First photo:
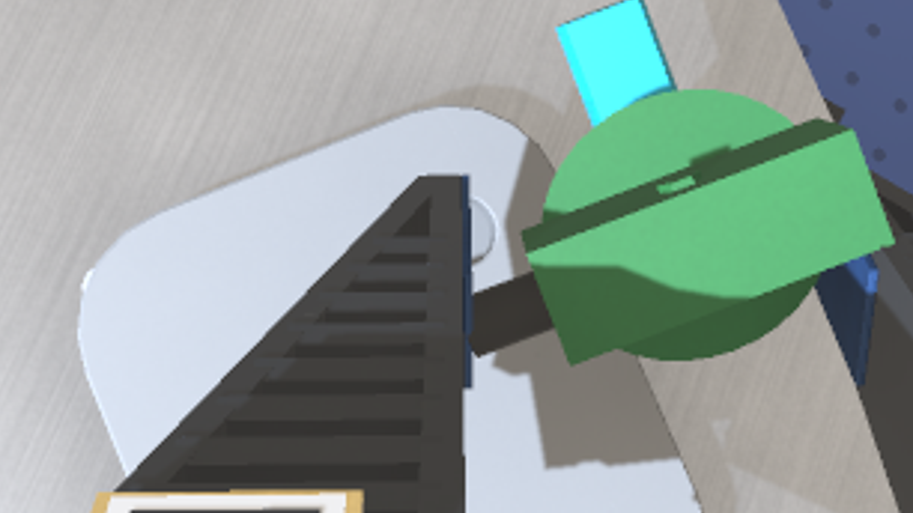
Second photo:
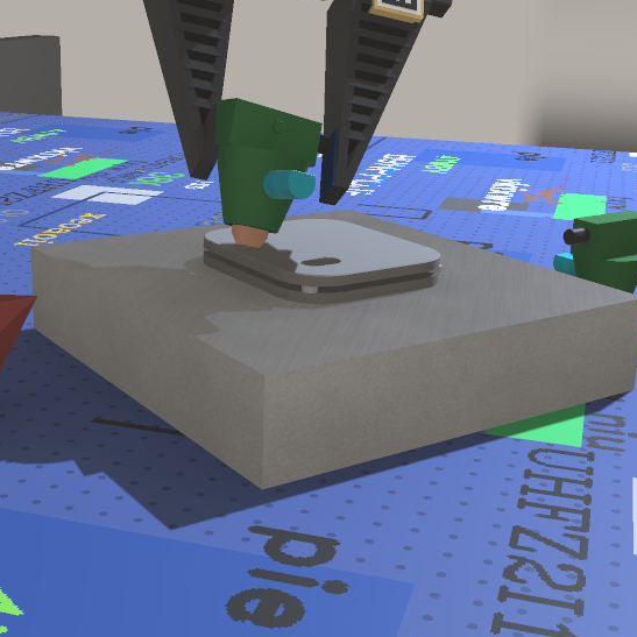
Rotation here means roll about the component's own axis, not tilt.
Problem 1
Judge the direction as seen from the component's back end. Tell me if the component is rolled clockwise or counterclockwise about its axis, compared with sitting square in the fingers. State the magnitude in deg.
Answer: counterclockwise, 21 degrees
